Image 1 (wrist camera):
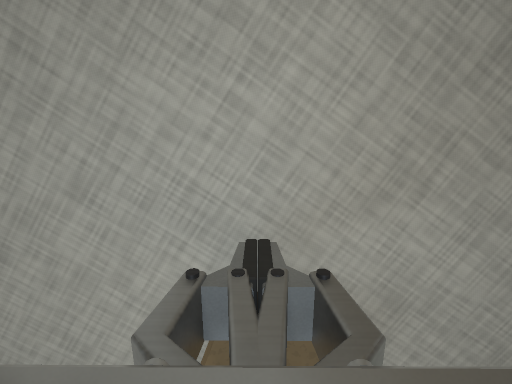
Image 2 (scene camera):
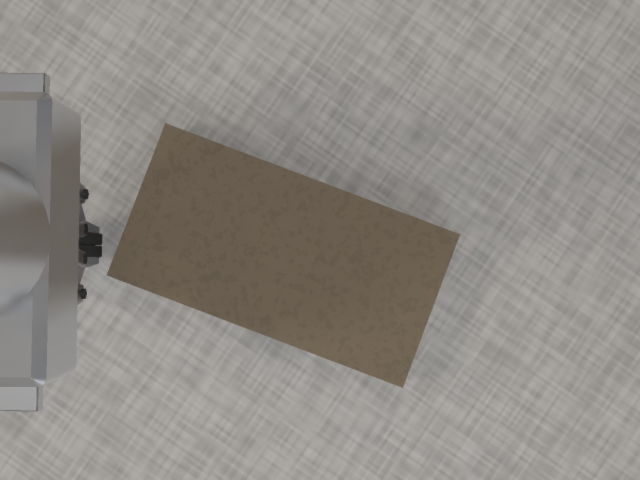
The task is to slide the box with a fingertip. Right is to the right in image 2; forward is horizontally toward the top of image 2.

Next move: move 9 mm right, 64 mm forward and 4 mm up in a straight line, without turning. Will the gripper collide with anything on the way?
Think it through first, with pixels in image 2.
Path of the gripper's tip: (77, 245) to (94, 108)
Height above the table: 10 mm to 14 mm
Nothing is in the way.
Answer: No
